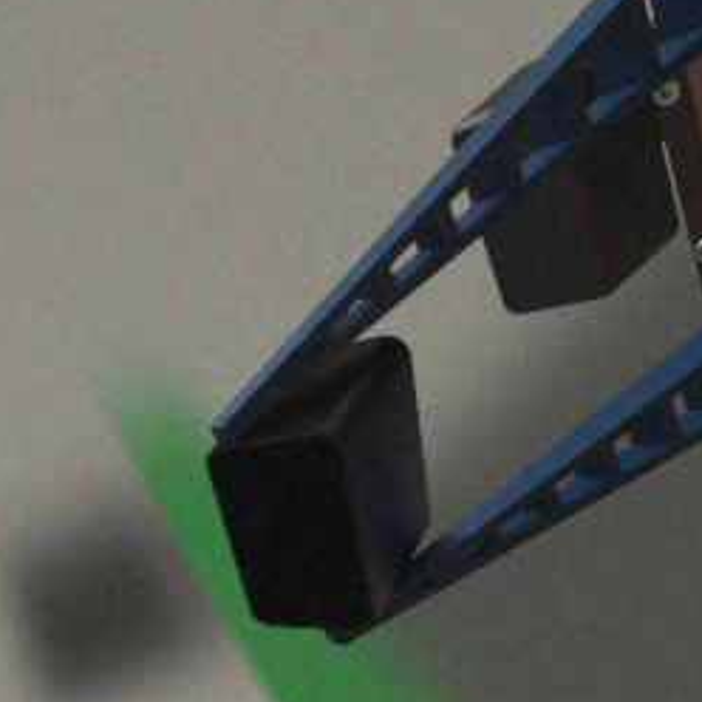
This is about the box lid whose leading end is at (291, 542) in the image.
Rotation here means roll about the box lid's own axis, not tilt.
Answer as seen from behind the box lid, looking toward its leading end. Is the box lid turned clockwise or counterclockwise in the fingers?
Counterclockwise

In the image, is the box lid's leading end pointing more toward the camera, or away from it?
Toward
